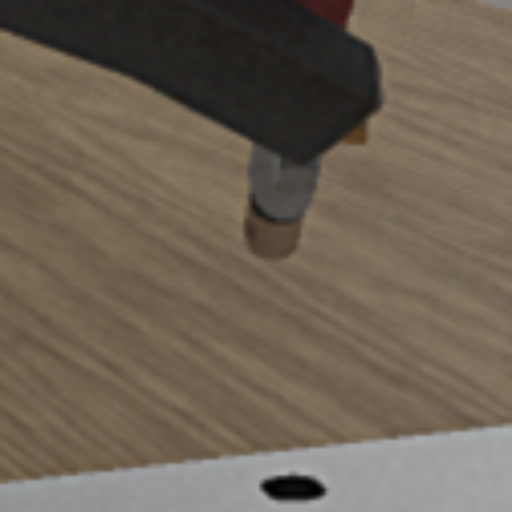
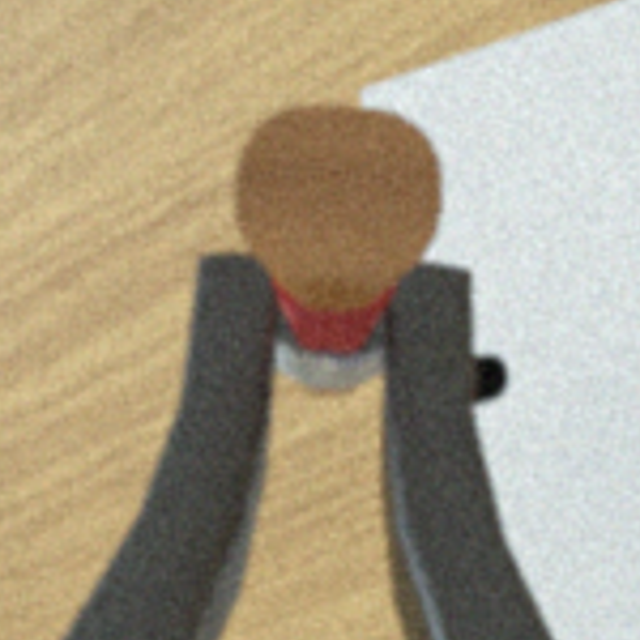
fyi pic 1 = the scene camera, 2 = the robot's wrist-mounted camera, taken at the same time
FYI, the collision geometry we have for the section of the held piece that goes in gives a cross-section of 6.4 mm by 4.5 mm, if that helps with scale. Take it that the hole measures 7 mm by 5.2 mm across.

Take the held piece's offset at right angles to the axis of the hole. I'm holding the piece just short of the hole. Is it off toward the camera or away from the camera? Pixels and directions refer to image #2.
It's off away from the camera.
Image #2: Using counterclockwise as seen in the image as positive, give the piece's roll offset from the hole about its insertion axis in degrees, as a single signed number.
-10.2
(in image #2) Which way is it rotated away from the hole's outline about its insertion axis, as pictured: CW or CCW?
CW
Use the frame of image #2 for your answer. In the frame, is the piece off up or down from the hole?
down
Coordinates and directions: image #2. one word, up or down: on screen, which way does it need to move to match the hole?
up
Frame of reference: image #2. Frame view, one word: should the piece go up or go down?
up
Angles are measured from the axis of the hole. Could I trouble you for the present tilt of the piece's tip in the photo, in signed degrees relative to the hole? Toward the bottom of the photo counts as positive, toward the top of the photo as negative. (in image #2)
+11.2°
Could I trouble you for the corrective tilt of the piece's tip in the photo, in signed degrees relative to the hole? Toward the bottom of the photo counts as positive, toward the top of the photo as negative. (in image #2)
-11.2°
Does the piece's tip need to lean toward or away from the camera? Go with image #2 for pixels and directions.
It needs to lean toward the camera.
